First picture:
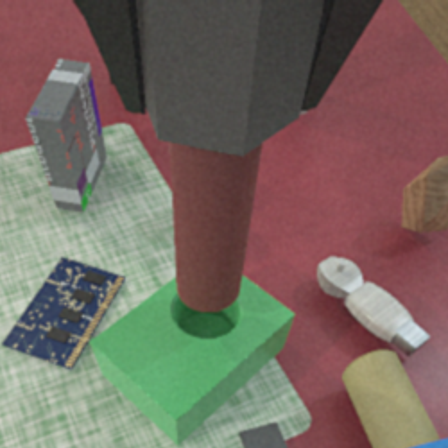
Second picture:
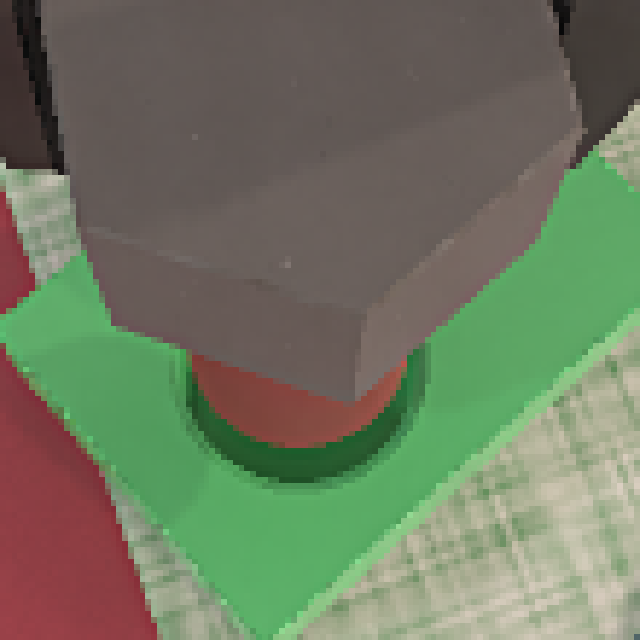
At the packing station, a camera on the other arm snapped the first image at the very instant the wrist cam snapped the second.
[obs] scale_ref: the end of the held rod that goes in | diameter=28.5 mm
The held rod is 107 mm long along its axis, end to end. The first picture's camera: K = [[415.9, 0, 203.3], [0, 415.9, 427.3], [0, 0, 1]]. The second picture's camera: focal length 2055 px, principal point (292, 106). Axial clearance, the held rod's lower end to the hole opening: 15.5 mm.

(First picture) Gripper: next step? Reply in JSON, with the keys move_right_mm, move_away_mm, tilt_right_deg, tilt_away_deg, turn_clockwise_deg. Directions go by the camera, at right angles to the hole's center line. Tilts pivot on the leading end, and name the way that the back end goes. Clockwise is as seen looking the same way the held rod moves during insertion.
{"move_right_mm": 0.0, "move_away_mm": 0.0, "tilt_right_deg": 0, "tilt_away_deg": 0, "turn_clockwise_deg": 0}
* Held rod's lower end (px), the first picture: (208, 286)
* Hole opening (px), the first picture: (207, 309)
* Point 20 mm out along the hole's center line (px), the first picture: (208, 278)
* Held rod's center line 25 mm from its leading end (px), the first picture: (210, 240)
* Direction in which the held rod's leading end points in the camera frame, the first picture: [-0.03, 0.39, 0.92]
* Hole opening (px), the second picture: (298, 361)
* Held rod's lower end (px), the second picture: (298, 336)
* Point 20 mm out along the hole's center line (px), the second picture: (298, 328)
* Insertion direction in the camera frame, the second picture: [0.00, 0.33, 0.95]
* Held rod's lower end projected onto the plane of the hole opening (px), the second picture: (298, 361)
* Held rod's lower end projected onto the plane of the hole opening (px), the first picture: (207, 309)
